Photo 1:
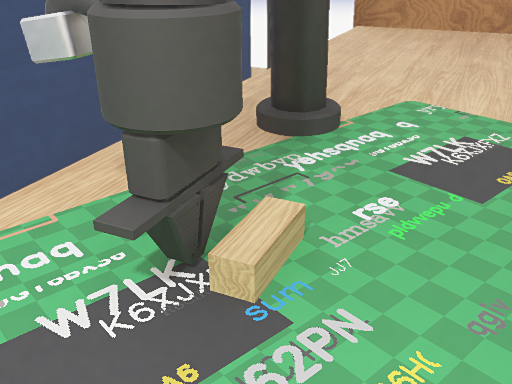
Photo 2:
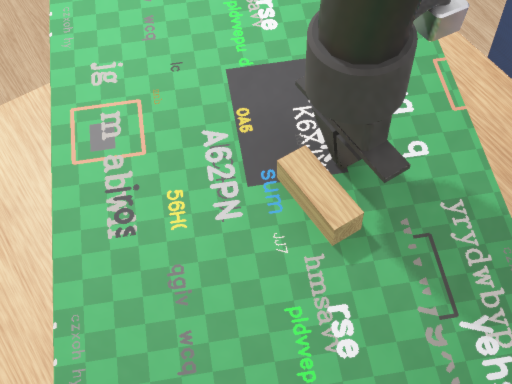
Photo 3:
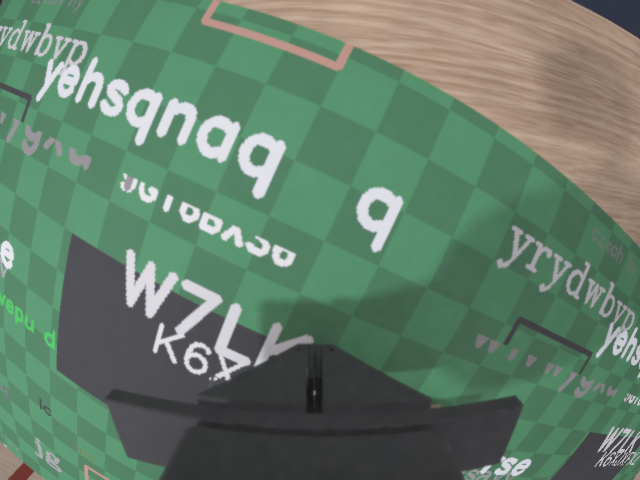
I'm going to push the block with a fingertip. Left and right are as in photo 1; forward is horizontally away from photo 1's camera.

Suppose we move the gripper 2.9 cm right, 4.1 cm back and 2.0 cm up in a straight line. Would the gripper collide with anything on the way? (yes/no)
yes
